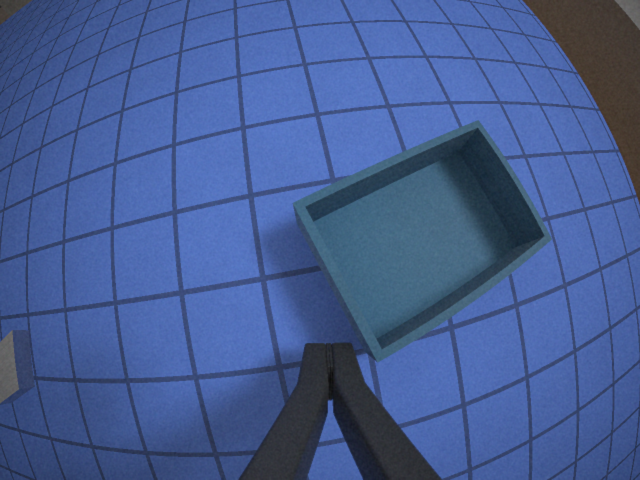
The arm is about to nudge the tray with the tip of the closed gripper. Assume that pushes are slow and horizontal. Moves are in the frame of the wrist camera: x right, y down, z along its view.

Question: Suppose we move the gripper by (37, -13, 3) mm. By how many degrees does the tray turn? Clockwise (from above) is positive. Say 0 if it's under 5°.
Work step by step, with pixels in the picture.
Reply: The push goes from (328, 360) to (407, 328).
In the picture, it goes mostly right.
The center of mass is at (427, 233). Projected to the push's height, it's at (430, 230).
The push's line passes below the center of mass.
Pushing right, below the center of mass, turns it counterclockwise.
Answer: -18

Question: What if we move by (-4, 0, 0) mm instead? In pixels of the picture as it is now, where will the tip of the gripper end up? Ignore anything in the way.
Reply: (319, 360)

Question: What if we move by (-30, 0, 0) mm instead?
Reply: (262, 358)
